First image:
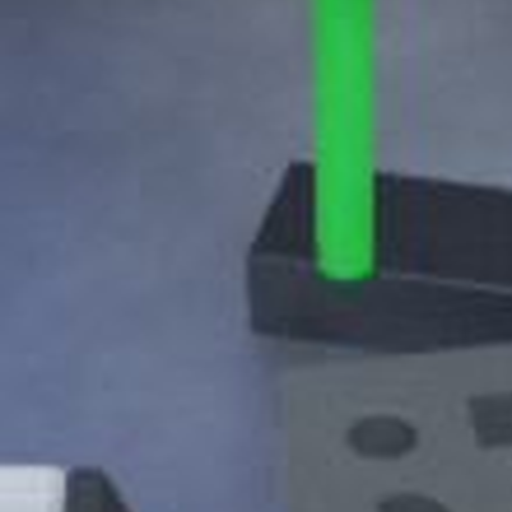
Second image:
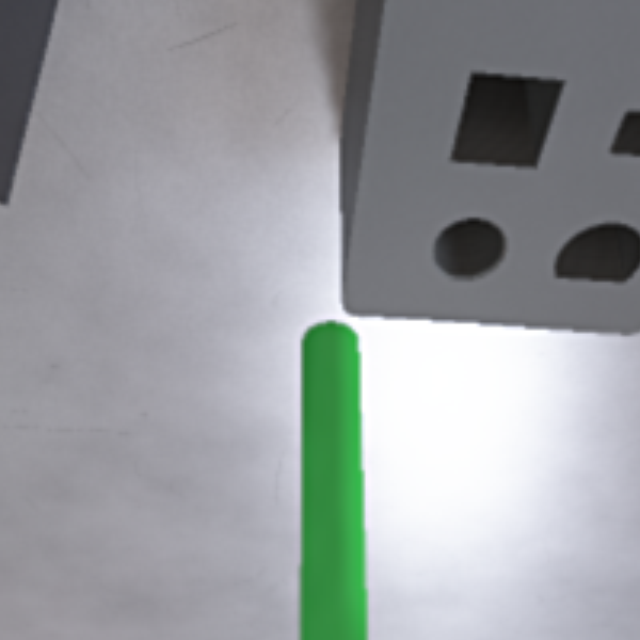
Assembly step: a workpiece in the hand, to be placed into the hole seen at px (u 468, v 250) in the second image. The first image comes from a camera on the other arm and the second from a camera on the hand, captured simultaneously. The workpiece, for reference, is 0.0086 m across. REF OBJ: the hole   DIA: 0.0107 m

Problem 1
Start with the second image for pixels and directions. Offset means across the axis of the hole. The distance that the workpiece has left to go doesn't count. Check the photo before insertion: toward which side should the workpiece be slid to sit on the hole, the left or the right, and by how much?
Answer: The right, 20.8 mm
